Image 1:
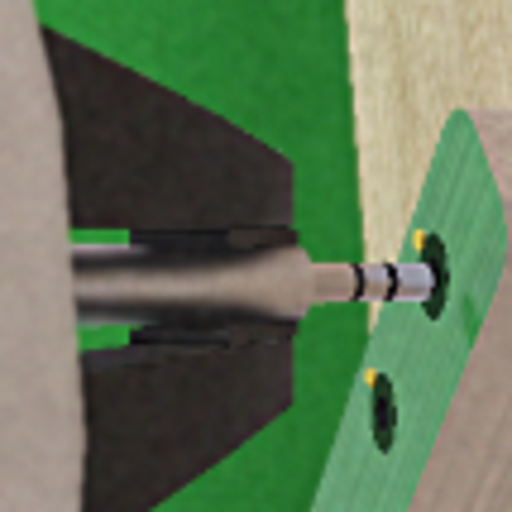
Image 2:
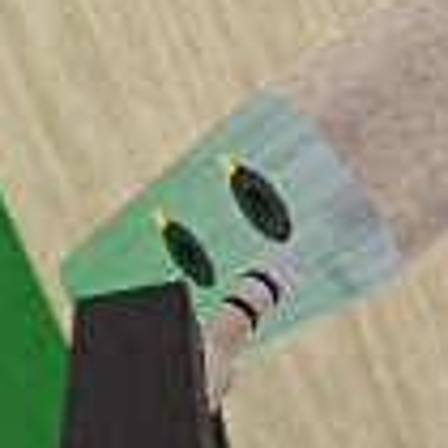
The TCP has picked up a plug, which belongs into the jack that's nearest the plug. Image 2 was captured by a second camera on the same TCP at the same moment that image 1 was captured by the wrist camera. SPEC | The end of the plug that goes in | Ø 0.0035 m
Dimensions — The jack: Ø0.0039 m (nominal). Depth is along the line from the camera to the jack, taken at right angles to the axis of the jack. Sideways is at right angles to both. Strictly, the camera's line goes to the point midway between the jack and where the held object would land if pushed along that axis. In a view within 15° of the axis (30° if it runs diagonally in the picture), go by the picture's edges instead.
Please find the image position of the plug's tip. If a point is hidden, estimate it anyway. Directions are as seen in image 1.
(425, 281)

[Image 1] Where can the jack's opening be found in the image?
(433, 276)

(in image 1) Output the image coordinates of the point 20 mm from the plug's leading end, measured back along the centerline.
(232, 283)

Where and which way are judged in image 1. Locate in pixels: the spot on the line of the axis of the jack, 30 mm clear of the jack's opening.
(118, 279)

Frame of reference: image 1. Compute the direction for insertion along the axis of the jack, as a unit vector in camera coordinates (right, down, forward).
[0.96, 0.00, 0.29]

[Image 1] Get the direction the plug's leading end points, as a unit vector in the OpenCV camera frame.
[0.84, 0.01, 0.54]

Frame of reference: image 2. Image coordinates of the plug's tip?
(286, 256)

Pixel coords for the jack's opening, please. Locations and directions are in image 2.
(260, 204)

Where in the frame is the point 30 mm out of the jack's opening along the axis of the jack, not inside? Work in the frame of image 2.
(4, 389)

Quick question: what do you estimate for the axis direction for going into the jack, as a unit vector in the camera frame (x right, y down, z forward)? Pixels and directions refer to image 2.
[0.78, -0.47, 0.42]

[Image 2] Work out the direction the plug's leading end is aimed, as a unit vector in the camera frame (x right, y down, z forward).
[0.59, -0.52, 0.62]

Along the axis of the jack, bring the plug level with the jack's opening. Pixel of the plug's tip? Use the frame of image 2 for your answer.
(313, 236)

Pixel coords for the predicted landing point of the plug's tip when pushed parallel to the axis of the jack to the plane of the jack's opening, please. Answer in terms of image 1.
(459, 281)

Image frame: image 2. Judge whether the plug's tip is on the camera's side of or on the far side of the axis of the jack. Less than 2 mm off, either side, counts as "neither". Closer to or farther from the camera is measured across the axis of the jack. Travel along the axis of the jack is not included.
Camera's side

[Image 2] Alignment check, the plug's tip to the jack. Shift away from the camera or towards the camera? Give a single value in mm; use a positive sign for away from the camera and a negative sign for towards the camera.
4.7

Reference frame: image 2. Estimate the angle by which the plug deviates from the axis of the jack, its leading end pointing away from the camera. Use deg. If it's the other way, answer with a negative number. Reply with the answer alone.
11

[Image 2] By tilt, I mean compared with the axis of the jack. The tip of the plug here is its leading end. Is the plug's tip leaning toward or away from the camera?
It's leaning away from the camera.

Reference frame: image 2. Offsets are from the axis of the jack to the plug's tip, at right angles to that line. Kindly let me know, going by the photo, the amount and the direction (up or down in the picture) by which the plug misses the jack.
Down, 5.1 mm

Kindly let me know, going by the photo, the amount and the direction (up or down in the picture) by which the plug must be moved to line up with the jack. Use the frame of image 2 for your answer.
Up, 5.1 mm

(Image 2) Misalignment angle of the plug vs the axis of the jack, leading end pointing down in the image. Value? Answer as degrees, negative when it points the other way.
-11

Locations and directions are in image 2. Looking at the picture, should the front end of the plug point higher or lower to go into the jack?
lower
